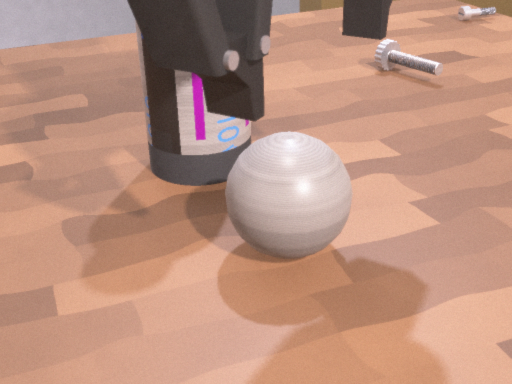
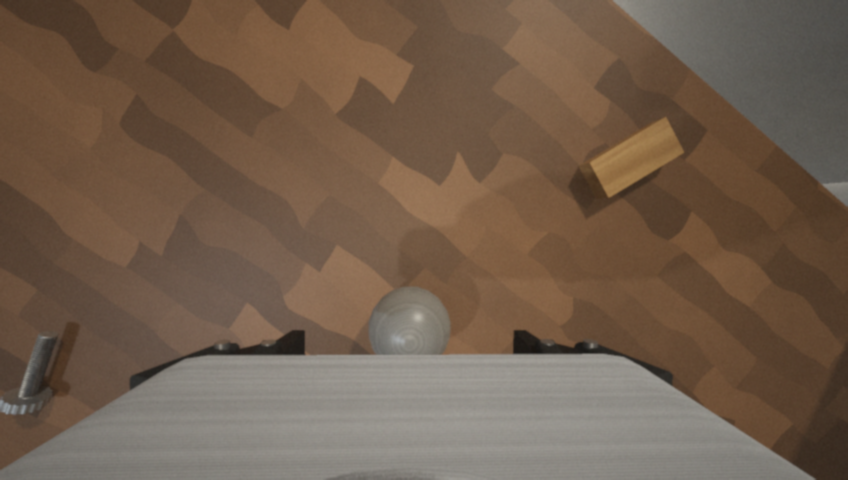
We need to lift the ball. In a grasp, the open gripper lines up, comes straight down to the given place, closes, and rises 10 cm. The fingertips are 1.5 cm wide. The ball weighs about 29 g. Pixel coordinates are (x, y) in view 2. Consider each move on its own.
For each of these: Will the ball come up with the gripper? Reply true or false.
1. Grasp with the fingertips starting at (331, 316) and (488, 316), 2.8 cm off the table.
true
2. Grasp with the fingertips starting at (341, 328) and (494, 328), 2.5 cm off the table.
true
